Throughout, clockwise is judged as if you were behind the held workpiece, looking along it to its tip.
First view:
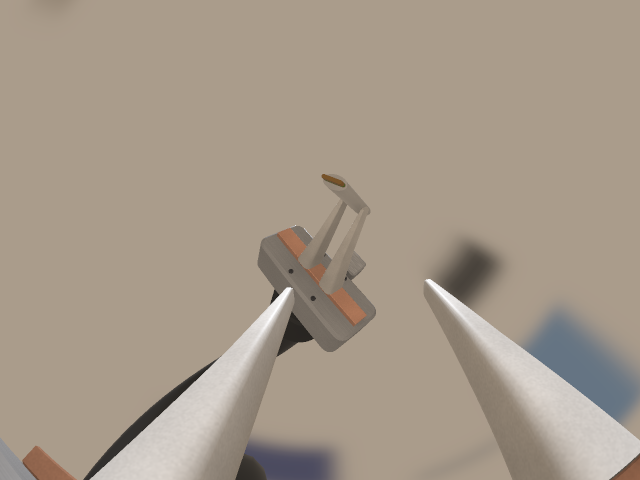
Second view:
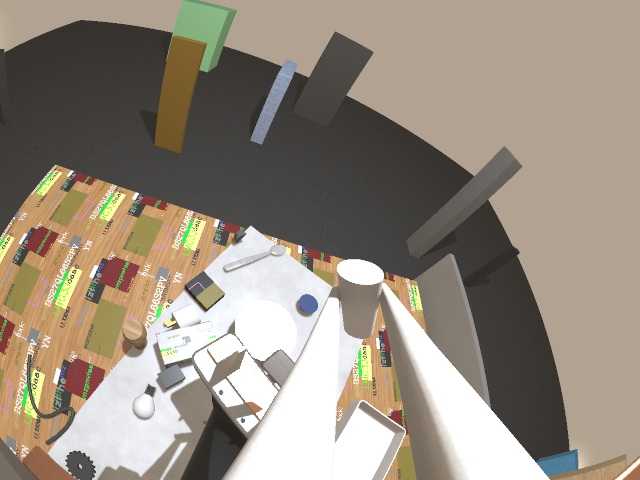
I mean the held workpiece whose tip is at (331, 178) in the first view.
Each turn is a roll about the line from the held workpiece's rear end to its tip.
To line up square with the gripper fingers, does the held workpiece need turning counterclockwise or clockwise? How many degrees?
19° counterclockwise
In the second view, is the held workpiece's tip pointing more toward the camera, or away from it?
Away
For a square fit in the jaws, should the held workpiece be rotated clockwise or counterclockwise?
Counterclockwise
